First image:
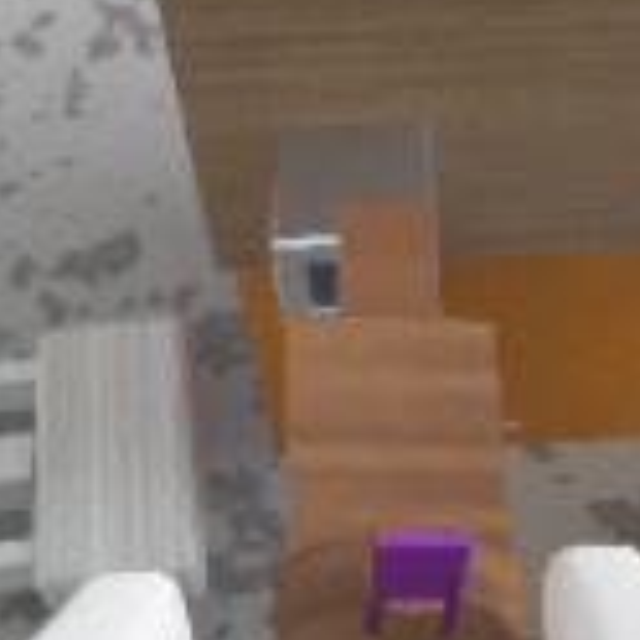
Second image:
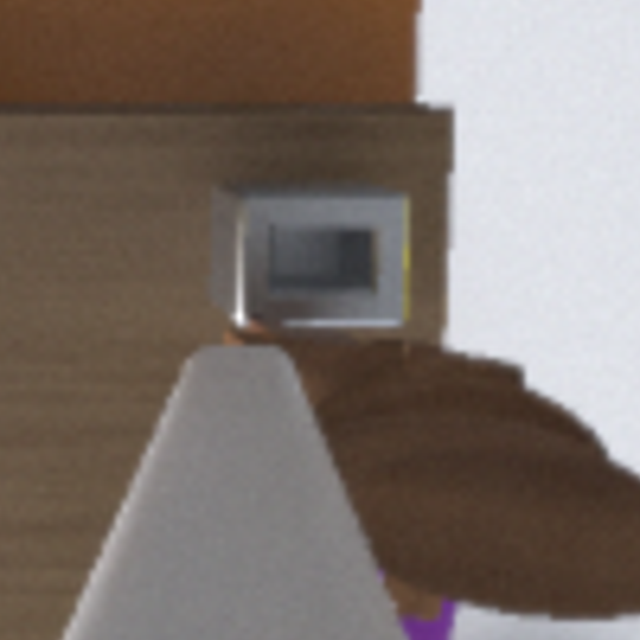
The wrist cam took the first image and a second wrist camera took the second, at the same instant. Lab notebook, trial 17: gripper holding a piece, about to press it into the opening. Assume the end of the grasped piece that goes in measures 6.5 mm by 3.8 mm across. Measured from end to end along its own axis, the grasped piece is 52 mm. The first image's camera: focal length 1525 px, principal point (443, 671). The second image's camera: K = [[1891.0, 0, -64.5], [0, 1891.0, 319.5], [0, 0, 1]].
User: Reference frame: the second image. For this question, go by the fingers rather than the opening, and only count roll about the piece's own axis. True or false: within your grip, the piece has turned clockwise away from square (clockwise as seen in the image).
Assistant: True
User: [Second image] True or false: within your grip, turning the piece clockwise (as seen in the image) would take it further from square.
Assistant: True
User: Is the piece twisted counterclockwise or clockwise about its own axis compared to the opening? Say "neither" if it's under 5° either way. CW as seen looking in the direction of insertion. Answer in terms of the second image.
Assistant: clockwise
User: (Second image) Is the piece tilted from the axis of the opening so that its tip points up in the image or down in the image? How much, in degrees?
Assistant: 0.0°
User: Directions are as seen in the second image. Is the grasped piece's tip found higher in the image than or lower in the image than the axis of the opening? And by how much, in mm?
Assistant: lower, 6.2 mm
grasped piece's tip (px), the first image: (384, 223)
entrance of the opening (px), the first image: (357, 285)
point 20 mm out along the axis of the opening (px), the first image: (363, 509)
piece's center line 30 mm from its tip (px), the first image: (398, 586)
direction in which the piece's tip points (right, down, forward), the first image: [-0.05, -0.87, 0.48]
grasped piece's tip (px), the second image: (288, 348)
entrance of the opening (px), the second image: (324, 260)
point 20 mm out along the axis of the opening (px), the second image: (401, 298)
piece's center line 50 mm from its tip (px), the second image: (526, 529)
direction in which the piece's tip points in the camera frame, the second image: [-0.03, -0.15, 0.99]
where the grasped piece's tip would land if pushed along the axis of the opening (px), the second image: (288, 348)
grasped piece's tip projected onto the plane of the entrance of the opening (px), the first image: (384, 221)
